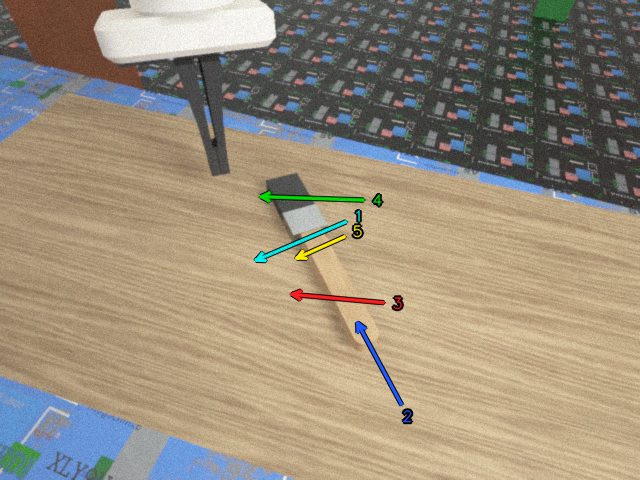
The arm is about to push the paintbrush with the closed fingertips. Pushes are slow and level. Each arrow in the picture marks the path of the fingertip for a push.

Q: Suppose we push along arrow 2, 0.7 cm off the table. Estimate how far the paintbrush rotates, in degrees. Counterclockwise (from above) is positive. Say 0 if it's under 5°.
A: 0
